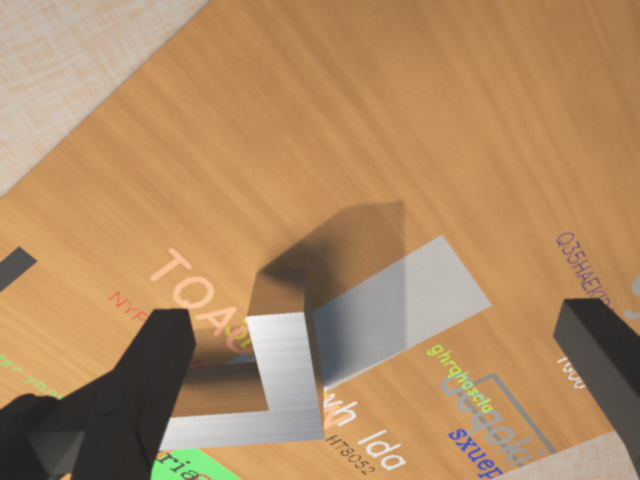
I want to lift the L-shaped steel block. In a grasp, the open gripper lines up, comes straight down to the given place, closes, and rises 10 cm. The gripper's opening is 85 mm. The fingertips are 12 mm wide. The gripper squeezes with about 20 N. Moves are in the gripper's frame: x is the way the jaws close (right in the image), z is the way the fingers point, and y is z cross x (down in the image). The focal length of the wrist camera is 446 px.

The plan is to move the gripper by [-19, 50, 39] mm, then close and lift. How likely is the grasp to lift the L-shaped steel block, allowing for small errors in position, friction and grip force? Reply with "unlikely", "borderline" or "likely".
unlikely

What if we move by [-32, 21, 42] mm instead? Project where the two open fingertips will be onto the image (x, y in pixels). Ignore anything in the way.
[141, 295] and [391, 288]

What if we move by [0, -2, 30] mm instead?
[217, 254] and [511, 246]
